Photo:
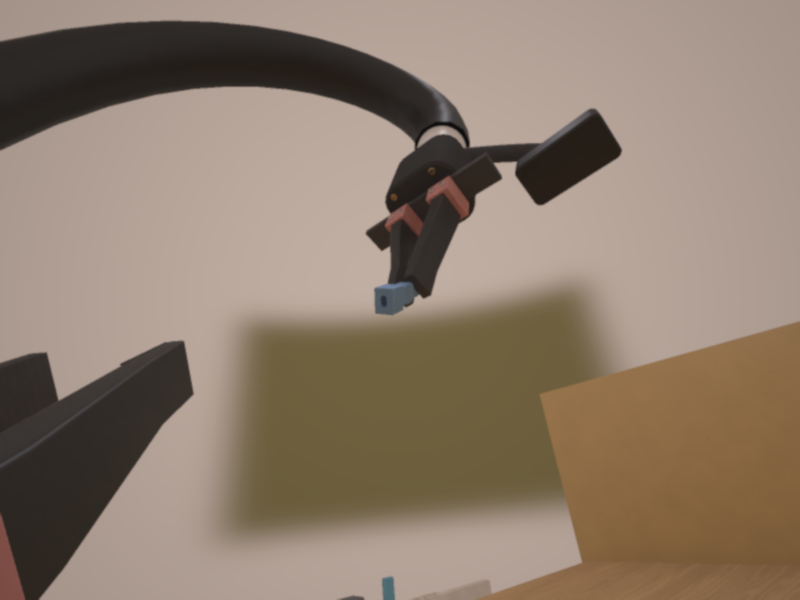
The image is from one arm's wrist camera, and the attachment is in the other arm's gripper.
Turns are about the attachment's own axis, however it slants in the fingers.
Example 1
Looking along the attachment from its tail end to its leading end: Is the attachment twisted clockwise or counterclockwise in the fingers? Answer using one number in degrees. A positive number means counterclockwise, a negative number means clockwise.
28
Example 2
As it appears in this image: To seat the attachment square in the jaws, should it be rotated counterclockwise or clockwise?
counterclockwise
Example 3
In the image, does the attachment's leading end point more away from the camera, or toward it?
toward
